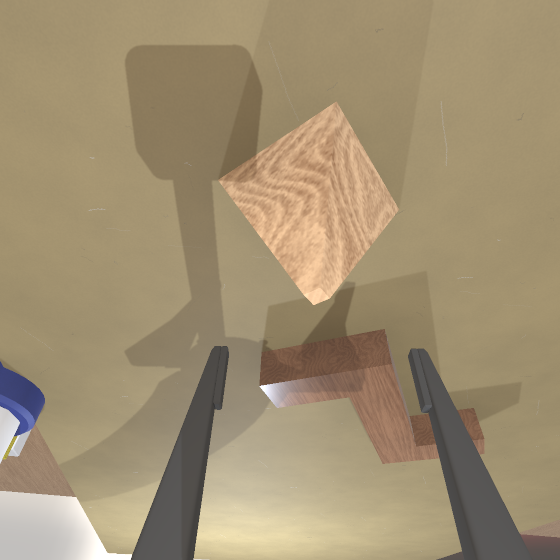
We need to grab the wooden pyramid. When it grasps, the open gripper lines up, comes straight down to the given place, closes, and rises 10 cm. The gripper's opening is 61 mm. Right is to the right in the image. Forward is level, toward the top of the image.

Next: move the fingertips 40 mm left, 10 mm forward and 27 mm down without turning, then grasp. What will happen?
A finger hits the wooden pyramid on the way in.

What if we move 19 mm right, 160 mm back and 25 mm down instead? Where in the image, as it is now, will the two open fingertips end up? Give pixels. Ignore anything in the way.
[283, 452] and [372, 453]

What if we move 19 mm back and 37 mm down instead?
[242, 304] and [380, 305]

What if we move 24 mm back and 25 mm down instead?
[240, 332] and [383, 334]
